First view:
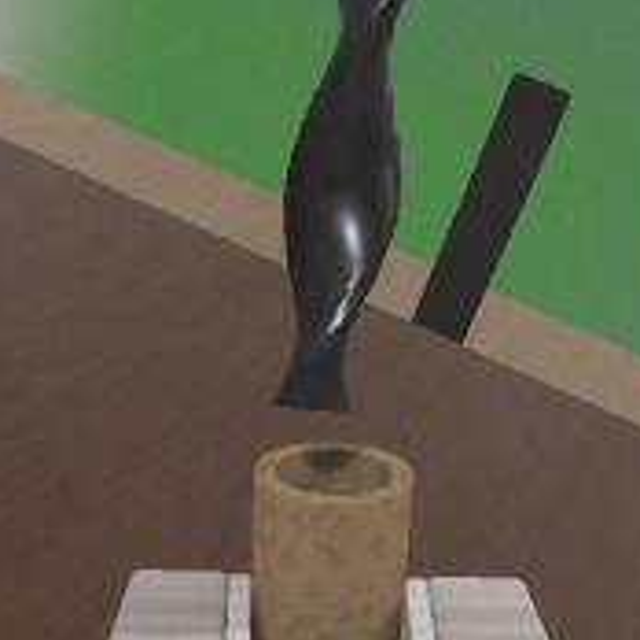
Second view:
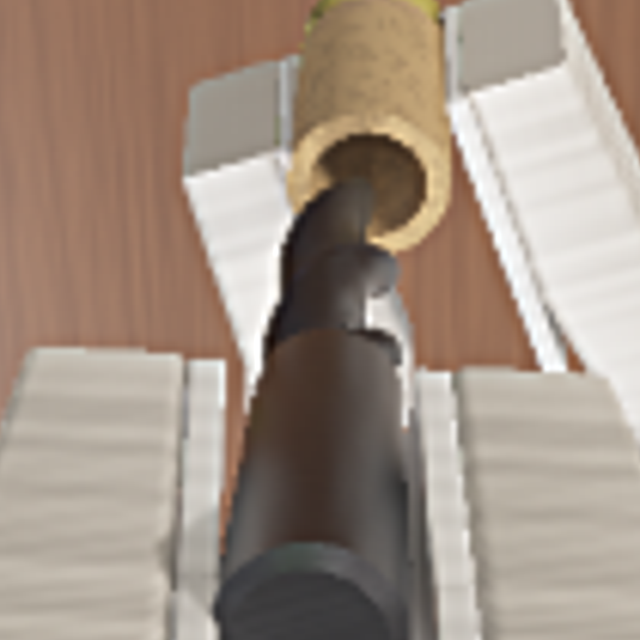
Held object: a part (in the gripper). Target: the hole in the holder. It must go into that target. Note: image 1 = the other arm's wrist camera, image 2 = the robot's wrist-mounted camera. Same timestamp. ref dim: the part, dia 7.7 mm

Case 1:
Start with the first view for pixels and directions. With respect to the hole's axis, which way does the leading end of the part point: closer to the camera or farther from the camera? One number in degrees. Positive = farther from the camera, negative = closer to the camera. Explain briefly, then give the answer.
If it were straight, the part would be seen about 70° from end-on
It's seen about 87° from end-on
Its back end leans 87 - 70 = 17° farther from the camera, so its leading end points closer to the camera
Answer: -17
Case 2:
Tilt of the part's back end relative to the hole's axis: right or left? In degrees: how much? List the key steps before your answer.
Leading end at [311, 407]
20 mm back along its center line: [357, 92]
If it were straight, that would be at [325, 89]
The difference has a component of 32.9 px right
At about 16.14 px/mm, that's 32.9 / 16.14 = 2.0 mm
Its back end leans asin(2.0 / 20) = 6° that way, so its leading end points left
Answer: right, 6 degrees
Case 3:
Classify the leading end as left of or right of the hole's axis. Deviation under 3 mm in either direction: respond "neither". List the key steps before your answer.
Leading end at [311, 407], hole at [333, 471]
Gap along the axis ≈ 4.7 mm
Pushed straight in, it lands at [308, 472]
Its miss has a component of 24.9 px left
Scale that way ≈ 14.47 px/mm
Offset = 24.9 / 14.47 = 1.7 mm
Answer: neither
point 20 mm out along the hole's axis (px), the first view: [349, 170]
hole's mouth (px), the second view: [367, 185]
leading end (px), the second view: [341, 229]
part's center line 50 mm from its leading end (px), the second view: [323, 464]
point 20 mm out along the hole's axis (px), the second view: [358, 345]
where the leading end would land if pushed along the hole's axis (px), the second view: [344, 195]
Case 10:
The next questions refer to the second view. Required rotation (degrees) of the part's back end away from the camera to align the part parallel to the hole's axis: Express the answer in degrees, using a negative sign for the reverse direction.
+18
